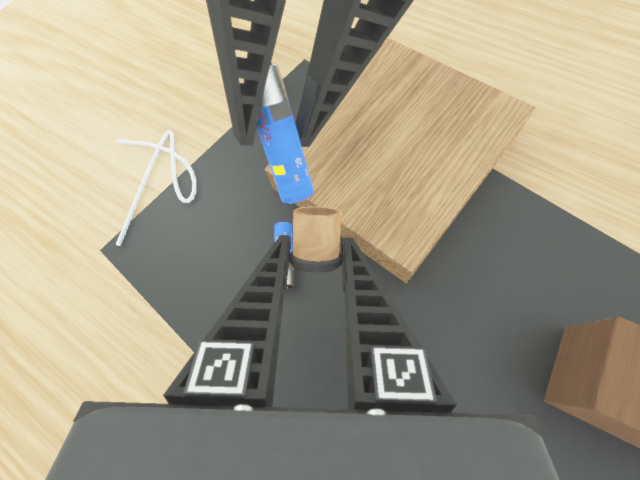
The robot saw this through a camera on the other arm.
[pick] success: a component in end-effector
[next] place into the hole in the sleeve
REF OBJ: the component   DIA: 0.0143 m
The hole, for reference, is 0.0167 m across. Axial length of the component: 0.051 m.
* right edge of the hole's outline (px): [336, 211]
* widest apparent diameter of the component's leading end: 34 px
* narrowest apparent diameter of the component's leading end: 12 px
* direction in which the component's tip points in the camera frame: [0.25, 0.85, 0.46]
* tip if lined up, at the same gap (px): [317, 197]
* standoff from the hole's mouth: 6 mm
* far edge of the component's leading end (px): [297, 190]
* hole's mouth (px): [317, 211]
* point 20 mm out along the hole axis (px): [319, 163]
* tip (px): [298, 196]
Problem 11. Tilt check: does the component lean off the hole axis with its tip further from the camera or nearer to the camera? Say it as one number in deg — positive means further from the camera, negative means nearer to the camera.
12
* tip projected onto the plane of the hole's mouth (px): [297, 210]
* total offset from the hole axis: 8 mm
